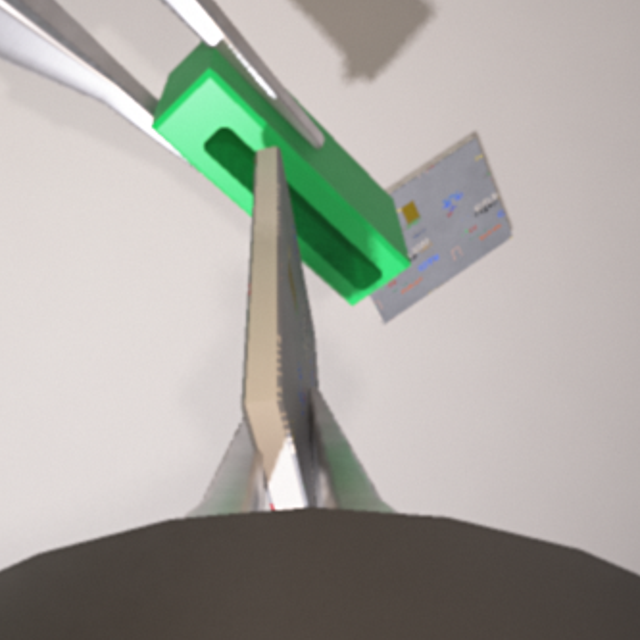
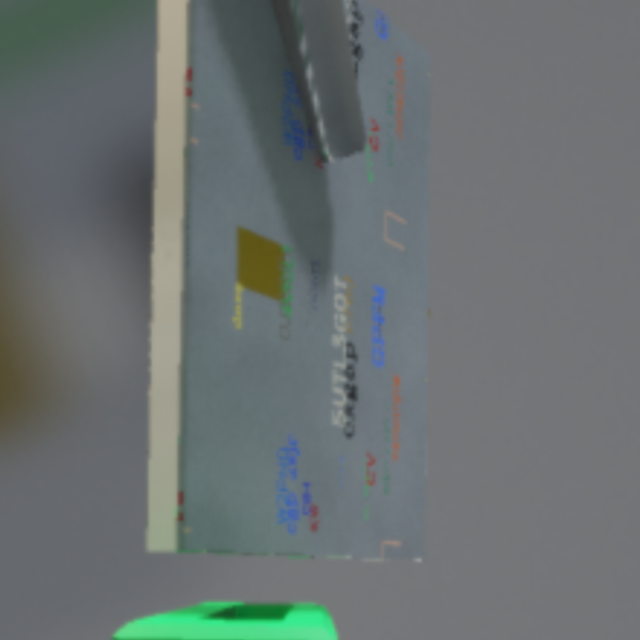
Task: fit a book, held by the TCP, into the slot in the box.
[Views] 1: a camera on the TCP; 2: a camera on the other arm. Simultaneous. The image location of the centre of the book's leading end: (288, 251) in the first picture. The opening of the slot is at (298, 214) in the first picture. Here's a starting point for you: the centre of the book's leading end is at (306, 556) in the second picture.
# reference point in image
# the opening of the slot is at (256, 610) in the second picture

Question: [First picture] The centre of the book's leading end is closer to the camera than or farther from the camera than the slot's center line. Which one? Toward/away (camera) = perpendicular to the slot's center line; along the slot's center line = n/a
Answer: Farther
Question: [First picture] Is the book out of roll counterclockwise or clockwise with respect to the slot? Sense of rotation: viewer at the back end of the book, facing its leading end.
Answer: Clockwise
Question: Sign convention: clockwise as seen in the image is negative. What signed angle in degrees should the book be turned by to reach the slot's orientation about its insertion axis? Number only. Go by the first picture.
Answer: 33.5
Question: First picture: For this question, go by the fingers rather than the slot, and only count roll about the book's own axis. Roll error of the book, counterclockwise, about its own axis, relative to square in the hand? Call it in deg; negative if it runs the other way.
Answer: 9.4
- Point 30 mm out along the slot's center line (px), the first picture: (301, 267)
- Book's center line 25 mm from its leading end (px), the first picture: (289, 298)
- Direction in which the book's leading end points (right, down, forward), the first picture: [0.00, -0.58, 0.81]
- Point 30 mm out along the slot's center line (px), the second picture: (259, 433)
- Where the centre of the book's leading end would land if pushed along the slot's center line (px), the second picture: (305, 610)
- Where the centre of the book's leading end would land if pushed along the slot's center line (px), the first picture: (287, 236)
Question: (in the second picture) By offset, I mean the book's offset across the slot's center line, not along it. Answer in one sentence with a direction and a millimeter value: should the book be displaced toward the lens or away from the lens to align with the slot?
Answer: It should be displaced 3.3 mm toward the lens.
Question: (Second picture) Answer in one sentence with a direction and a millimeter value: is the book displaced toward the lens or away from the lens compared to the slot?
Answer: It is displaced 3.3 mm away from the lens.
